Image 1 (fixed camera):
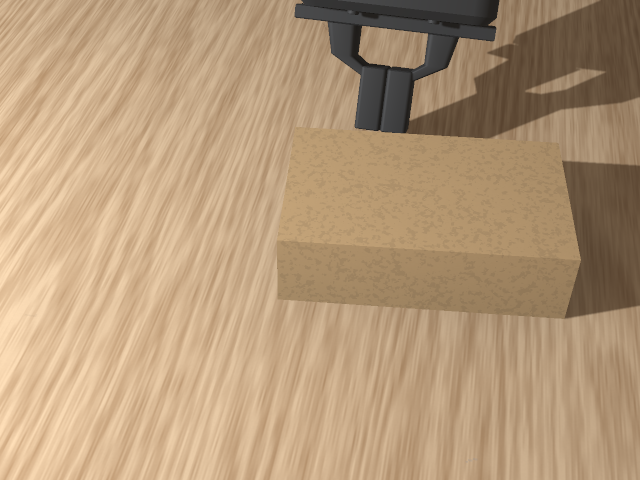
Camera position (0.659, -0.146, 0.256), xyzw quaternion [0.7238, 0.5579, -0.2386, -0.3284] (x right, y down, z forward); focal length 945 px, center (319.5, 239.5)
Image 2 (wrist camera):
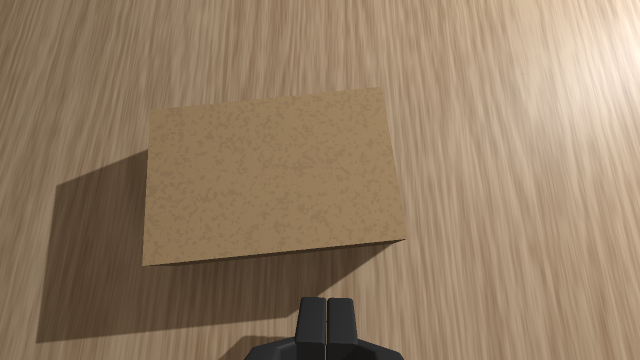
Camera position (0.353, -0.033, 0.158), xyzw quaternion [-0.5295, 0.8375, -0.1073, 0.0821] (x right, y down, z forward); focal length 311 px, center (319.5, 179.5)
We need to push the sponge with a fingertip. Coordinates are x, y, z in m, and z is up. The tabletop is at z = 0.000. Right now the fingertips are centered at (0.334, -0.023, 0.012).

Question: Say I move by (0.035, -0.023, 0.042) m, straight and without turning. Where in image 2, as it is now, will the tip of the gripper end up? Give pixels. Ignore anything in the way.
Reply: (341, 205)

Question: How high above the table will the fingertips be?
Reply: 0.053 m

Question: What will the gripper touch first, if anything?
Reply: Nothing
